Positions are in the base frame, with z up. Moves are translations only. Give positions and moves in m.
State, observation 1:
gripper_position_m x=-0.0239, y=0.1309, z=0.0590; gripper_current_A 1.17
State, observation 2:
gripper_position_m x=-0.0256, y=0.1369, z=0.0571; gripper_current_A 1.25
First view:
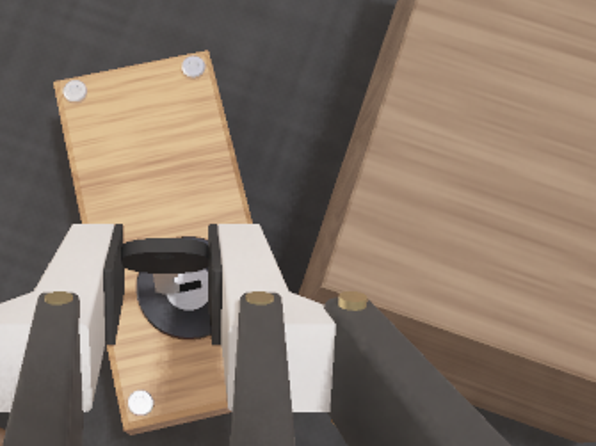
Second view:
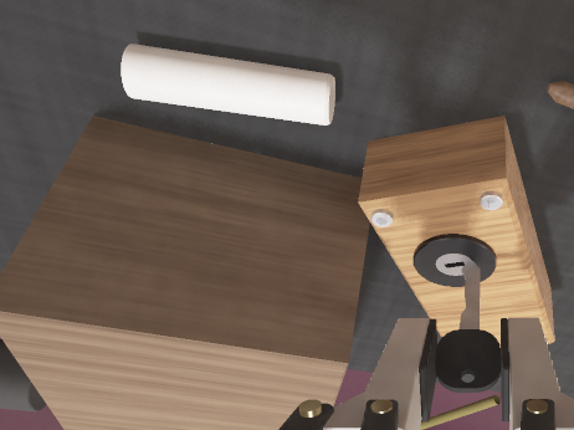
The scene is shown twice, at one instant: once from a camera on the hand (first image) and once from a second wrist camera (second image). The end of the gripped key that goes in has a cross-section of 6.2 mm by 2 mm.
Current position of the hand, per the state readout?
x=-0.0256, y=0.1369, z=0.0571
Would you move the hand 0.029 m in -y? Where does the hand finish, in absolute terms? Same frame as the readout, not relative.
x=-0.0256, y=0.1079, z=0.0571
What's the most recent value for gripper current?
1.25 A
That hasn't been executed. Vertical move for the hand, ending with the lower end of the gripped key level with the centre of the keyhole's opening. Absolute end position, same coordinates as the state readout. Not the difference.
x=-0.0256, y=0.1369, z=0.0569
